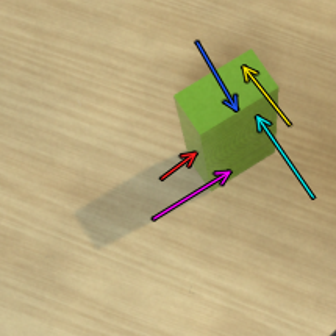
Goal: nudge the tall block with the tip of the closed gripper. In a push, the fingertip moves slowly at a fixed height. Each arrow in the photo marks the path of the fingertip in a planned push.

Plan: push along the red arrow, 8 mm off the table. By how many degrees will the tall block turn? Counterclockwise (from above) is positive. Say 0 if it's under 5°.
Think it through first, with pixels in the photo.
The push goes from (161, 178) to (195, 153).
In the photo, it goes mostly right.
The center of mass is at (229, 126). Projected to the push's height, it's at (231, 151).
The push's line passes above the center of mass.
Pushing right, above the center of mass, turns it clockwise.
Answer: -8
